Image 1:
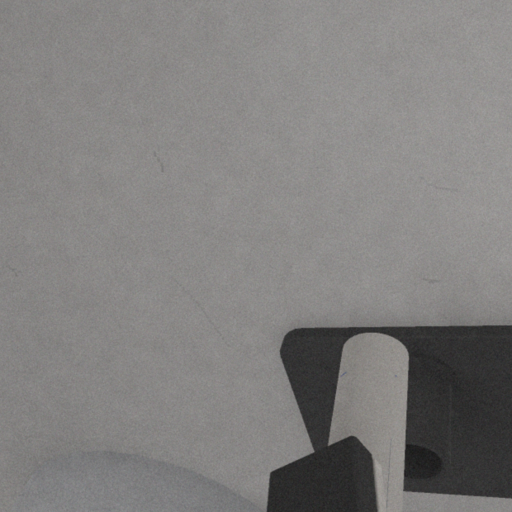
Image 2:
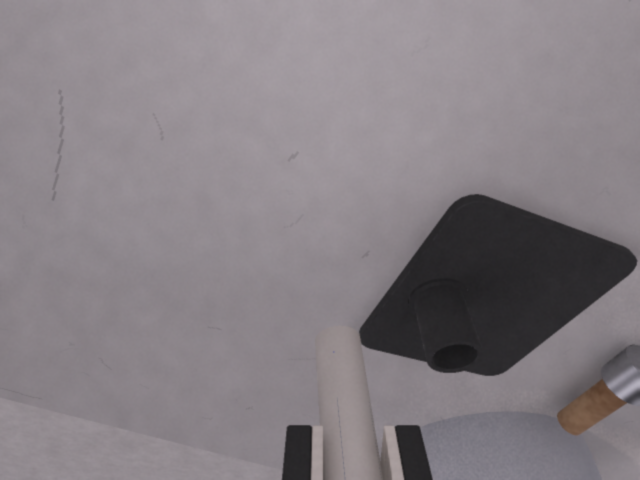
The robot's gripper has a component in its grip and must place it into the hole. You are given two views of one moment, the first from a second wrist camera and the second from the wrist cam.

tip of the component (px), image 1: (375, 354)
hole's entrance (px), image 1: (412, 463)
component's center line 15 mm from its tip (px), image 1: (368, 420)
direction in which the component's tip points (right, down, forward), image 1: [0.15, -0.61, 0.78]
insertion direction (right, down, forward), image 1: [0.19, -0.56, 0.81]
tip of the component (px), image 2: (337, 339)
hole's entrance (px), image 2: (455, 358)
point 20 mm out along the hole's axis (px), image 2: (473, 420)
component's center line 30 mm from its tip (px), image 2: (349, 445)
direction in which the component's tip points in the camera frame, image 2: [-0.07, -0.65, 0.76]
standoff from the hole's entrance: 1.7 mm
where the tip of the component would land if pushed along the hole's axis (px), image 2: (337, 334)
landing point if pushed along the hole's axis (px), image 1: (376, 348)
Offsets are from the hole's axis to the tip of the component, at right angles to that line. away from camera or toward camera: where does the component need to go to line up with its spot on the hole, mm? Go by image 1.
away from camera, 38.4 mm
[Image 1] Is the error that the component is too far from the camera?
No
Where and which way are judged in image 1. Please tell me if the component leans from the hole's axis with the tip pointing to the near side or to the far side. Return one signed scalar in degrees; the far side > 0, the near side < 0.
-3
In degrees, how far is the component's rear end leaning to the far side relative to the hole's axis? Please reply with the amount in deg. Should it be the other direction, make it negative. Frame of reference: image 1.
3
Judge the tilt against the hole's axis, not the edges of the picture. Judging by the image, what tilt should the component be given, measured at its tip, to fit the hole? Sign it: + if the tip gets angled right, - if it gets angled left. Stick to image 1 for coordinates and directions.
2°
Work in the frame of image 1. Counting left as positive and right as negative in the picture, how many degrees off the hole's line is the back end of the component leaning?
-2°
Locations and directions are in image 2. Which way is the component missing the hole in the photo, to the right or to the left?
It's missing it to the left.
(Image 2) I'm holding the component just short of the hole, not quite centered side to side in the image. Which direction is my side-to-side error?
Leftward.
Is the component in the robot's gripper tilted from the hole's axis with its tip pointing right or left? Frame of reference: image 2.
left
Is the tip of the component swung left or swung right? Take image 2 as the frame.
It's swung left.
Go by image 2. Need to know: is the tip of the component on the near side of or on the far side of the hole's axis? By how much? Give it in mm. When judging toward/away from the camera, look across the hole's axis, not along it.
near side, 20.1 mm
